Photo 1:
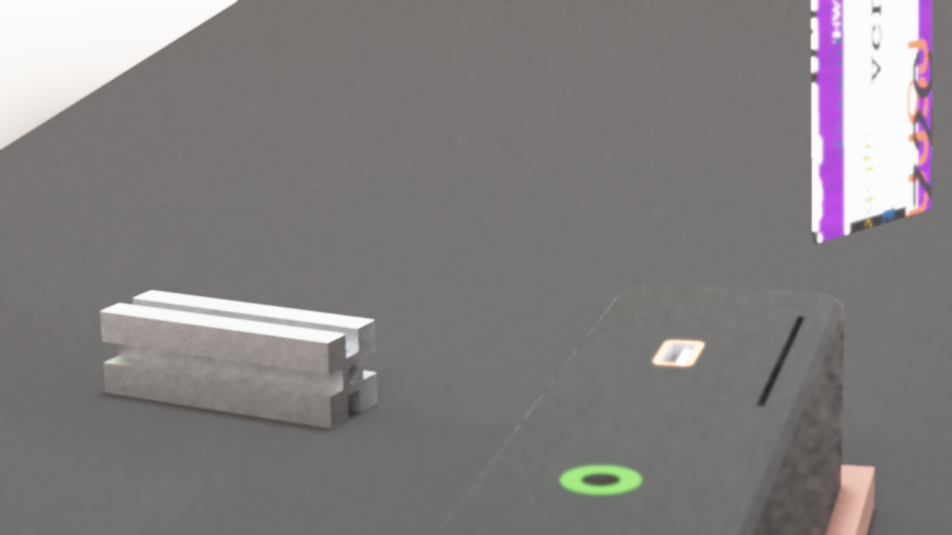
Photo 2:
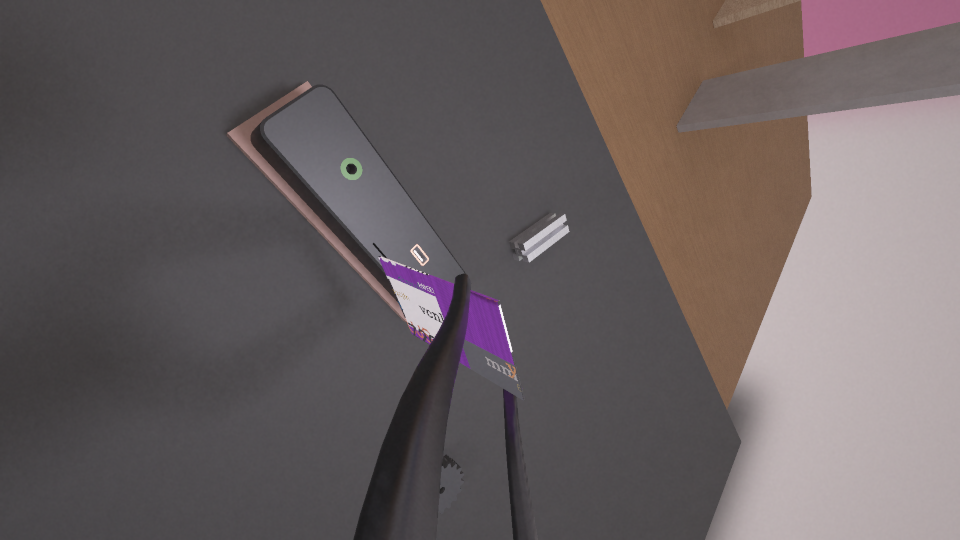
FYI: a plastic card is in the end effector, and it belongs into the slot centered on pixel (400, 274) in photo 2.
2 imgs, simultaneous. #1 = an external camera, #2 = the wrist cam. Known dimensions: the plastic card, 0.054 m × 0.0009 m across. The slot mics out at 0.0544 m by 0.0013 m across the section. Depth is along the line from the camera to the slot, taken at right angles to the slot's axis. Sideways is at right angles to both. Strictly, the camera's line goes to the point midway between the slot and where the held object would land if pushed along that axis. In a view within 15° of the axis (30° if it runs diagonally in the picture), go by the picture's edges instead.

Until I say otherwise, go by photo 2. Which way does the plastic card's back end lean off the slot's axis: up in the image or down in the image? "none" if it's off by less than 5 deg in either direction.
none
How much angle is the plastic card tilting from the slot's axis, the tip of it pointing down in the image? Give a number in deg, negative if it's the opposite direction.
-1
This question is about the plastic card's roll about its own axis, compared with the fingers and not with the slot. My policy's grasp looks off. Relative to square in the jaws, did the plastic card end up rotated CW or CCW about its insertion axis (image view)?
CW
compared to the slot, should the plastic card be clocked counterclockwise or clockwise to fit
counterclockwise
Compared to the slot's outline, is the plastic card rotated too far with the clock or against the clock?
with
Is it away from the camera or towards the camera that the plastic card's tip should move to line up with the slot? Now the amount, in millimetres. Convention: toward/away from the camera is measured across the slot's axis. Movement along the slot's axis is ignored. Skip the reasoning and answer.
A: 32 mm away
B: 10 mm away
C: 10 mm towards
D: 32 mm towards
B
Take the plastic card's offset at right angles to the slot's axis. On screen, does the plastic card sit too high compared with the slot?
No
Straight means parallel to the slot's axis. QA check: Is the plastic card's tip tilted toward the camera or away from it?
The tip is tilted 7° toward the camera.
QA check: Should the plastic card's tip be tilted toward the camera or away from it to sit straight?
The tip should be tilted 7° away from the camera.
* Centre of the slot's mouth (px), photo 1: (782, 358)
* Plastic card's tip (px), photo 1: (875, 225)
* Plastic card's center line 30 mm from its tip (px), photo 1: (875, 46)
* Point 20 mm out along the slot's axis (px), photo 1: (783, 247)
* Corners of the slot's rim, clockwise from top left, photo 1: (797, 317), (804, 318), (764, 404), (756, 404)
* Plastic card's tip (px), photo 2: (396, 297)
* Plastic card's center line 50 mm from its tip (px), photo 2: (454, 326)
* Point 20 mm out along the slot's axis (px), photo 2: (415, 280)
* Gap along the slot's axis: 26 mm
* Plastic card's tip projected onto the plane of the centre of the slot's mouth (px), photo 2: (378, 288)
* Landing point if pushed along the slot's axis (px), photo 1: (872, 370)
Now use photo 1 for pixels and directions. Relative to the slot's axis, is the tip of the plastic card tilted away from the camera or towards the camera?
Towards
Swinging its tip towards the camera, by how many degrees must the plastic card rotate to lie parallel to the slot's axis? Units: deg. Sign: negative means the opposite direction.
-7
